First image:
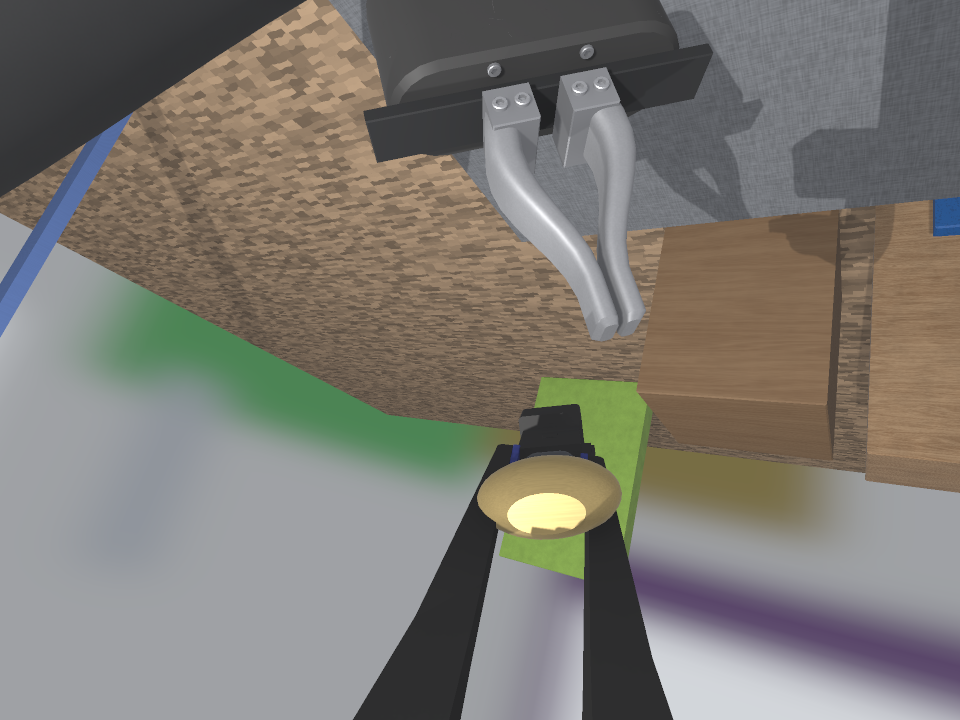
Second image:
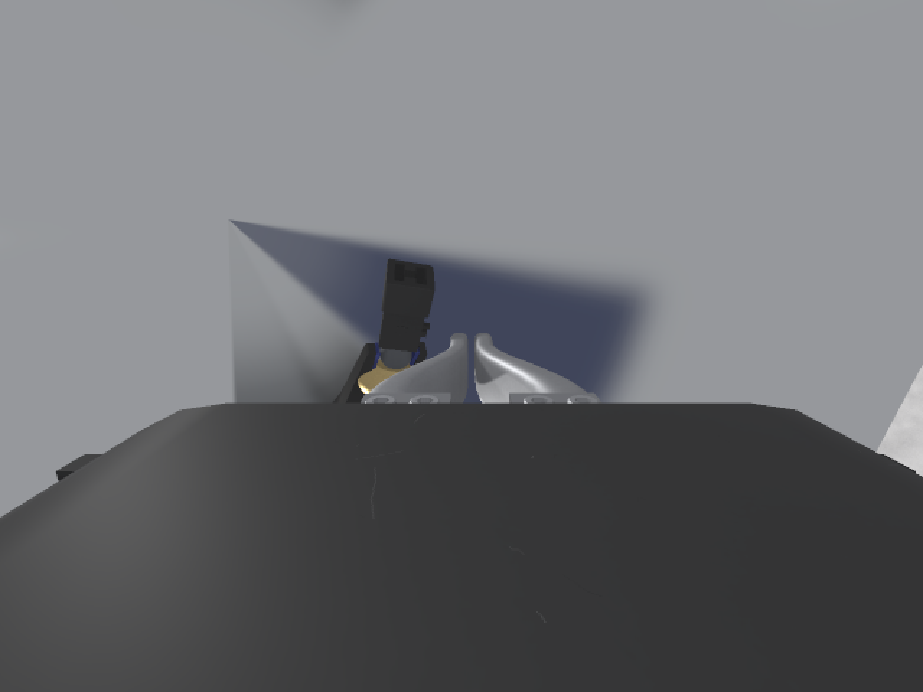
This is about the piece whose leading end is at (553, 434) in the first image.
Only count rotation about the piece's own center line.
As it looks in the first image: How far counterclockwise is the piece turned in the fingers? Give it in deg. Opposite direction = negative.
13
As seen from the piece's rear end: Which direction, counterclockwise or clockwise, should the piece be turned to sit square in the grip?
Clockwise
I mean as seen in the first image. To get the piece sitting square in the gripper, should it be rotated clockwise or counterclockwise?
Clockwise
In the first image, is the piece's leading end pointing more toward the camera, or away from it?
Away
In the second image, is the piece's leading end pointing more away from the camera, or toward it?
Toward
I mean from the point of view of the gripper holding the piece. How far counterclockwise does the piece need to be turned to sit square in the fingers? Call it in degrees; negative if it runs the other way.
-13
